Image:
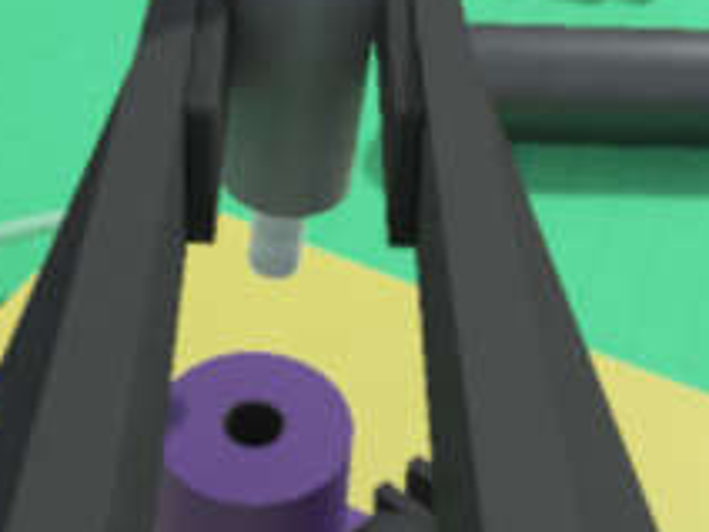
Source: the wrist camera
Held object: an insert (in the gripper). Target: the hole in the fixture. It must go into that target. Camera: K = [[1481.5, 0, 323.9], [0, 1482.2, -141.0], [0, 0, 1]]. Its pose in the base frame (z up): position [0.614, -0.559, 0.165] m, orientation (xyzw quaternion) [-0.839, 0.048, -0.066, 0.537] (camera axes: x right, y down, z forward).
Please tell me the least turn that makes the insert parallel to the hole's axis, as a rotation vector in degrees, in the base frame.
[-1, -3, 0]
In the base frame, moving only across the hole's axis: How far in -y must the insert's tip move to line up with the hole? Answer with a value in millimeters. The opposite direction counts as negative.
8.7
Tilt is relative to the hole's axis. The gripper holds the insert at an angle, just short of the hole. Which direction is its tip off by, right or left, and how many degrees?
Left, 3 degrees
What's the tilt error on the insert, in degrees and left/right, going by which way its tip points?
3° left
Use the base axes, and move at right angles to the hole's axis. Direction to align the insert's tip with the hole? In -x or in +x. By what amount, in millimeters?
-x, 2.4 mm
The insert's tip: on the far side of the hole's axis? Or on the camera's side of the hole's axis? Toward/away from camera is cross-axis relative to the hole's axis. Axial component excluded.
far side
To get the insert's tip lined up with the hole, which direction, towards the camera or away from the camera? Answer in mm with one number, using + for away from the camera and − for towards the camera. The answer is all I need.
-8.9
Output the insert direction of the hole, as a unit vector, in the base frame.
[0.00, 0.00, -1.00]
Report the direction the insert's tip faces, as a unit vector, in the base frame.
[-0.06, 0.01, -1.00]
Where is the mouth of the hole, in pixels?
(253, 423)
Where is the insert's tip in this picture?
(273, 262)
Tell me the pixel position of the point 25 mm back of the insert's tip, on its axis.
(302, 46)
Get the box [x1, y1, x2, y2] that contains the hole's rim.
[224, 400, 283, 446]
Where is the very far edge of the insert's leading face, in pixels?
(274, 245)
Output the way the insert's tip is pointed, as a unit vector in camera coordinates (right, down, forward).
[-0.12, 0.90, 0.41]
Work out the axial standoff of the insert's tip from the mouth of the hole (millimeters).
12.0 mm
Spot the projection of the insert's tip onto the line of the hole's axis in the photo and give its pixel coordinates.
(258, 326)
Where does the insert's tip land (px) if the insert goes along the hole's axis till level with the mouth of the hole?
(268, 356)
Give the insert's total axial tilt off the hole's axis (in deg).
3°
